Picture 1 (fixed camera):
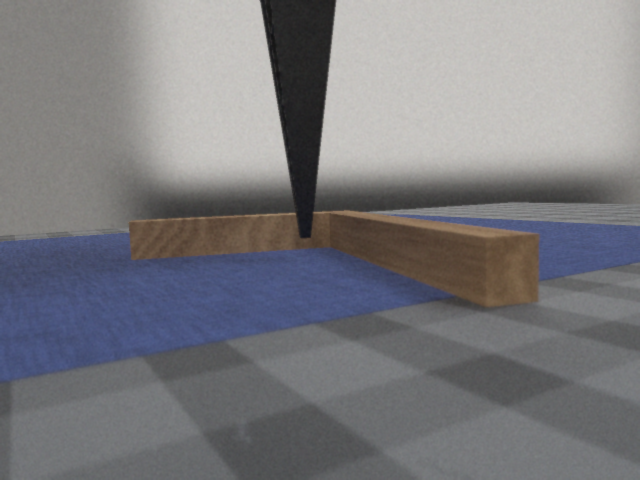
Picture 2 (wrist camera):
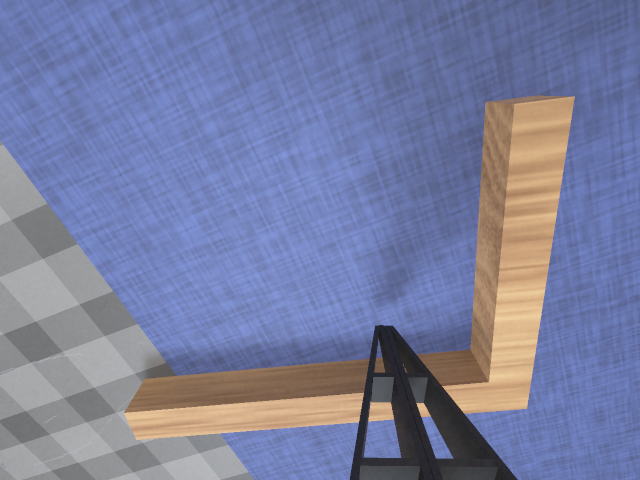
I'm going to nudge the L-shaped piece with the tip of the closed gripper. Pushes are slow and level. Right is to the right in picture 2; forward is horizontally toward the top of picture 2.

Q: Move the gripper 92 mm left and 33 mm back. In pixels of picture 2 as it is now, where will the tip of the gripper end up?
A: (147, 396)

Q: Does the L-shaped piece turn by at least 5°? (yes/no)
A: no

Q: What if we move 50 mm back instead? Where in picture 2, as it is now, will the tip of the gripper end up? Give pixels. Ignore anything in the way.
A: (375, 427)

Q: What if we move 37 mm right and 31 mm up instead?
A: (537, 401)
